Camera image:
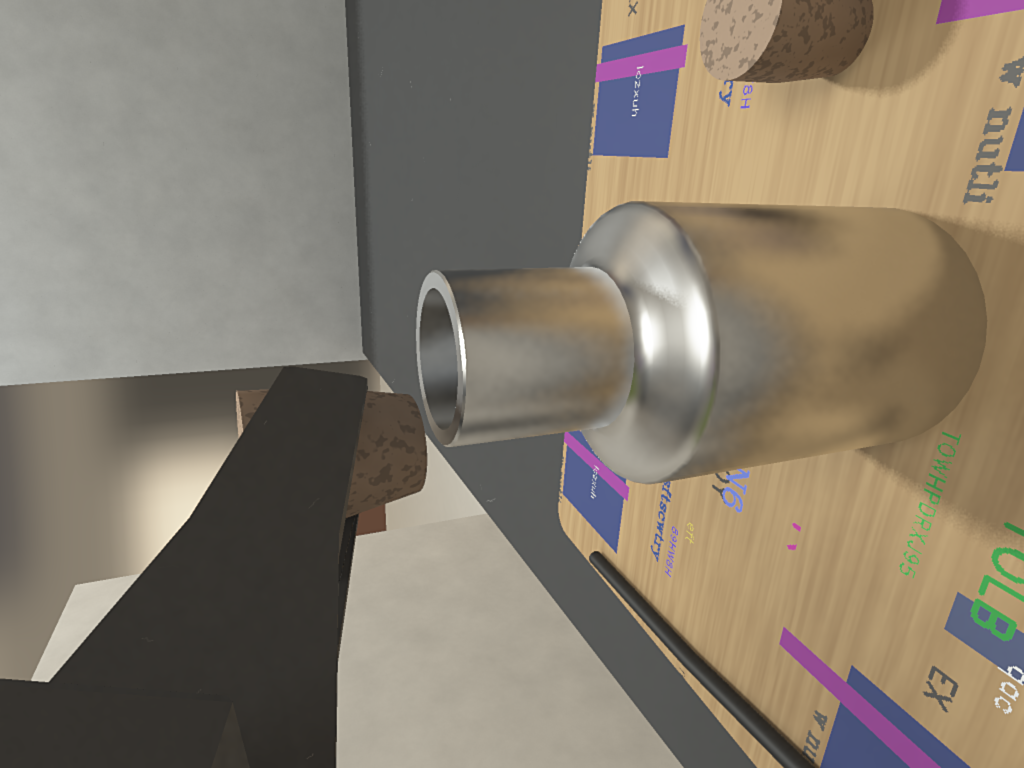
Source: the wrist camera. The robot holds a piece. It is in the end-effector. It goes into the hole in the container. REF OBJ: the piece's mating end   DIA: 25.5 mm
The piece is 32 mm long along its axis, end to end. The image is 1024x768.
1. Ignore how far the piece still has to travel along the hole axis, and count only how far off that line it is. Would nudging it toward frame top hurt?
No
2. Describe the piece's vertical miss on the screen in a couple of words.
Too far down
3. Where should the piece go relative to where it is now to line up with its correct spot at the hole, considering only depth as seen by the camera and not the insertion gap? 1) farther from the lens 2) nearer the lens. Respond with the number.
2
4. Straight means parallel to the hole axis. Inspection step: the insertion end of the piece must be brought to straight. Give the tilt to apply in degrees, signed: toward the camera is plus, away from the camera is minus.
4.5°
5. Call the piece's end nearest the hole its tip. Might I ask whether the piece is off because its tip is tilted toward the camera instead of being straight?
No
